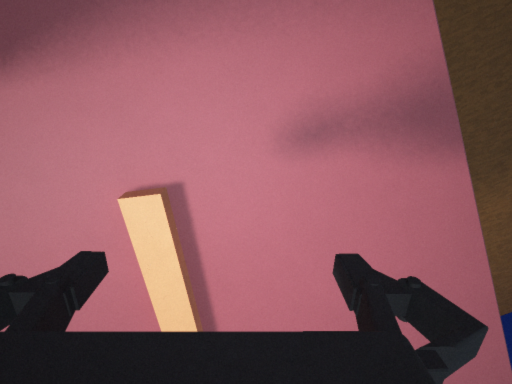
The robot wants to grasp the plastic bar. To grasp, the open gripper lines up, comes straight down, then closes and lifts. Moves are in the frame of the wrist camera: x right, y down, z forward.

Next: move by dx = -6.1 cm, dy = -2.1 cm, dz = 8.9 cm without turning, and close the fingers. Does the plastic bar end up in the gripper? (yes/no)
yes

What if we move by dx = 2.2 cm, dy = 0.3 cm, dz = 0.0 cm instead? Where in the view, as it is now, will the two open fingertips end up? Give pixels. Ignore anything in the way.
[159, 269] and [385, 270]

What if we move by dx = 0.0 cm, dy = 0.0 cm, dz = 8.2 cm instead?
[169, 232] and [301, 234]
